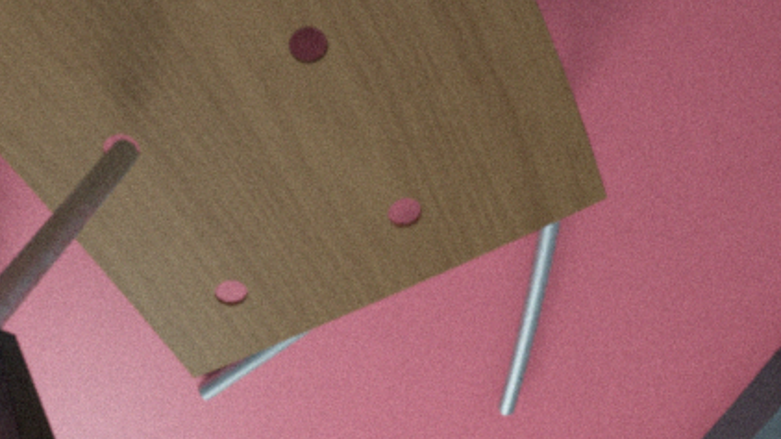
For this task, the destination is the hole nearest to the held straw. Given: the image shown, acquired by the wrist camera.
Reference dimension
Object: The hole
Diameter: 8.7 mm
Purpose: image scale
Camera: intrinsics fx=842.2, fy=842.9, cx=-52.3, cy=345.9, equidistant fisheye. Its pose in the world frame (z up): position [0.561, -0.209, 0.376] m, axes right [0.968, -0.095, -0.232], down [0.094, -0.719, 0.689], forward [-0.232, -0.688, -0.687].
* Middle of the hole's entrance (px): [121, 150]
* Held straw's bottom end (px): [125, 152]
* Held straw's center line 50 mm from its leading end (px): [23, 273]
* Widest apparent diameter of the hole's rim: 37 px
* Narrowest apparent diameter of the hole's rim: 32 px
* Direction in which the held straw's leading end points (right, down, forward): [0.52, -0.60, 0.61]
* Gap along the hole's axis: 6.4 mm
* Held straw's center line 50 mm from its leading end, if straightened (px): [105, 296]
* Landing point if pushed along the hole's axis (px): [127, 138]
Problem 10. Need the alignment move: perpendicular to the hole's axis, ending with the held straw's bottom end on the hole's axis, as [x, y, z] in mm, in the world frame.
[-1.3, -3.5, 0.0]
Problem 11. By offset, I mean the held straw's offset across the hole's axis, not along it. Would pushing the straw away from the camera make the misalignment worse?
No
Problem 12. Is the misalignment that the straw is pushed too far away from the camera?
No
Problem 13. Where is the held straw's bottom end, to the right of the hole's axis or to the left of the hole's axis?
Right
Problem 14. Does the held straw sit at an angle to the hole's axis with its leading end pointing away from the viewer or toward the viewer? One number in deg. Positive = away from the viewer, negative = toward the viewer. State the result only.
1
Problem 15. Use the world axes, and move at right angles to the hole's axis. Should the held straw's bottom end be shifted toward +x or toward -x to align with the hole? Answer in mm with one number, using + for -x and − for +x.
1.3
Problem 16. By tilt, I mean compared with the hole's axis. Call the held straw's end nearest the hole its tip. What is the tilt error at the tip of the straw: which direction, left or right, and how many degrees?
Right, 18°
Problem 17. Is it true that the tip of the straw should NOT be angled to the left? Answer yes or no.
no
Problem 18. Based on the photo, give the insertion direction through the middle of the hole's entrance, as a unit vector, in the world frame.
[0.00, 0.00, -1.00]
